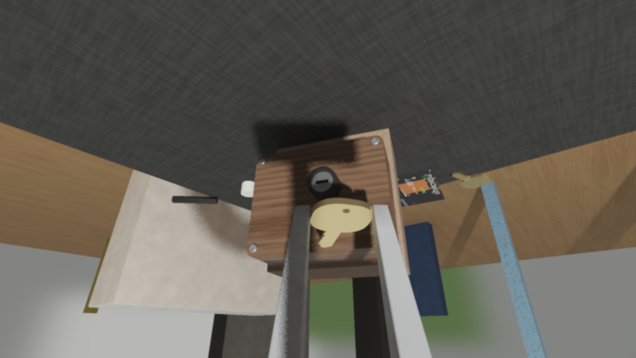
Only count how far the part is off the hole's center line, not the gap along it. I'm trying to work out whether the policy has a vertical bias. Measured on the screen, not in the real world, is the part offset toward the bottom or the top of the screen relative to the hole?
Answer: Bottom
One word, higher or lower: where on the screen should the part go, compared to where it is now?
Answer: higher
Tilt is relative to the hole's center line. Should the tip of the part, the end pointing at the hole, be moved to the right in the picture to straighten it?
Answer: Yes
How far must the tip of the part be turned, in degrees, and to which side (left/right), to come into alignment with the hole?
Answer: 30.9 degrees, right
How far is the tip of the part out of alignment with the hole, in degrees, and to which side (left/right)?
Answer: 30.9 degrees, left
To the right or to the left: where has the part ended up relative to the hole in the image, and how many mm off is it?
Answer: To the right, 1.2 mm
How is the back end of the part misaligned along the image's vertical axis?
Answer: Tilted up
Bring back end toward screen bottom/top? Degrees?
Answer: Toward screen bottom, 6.9°
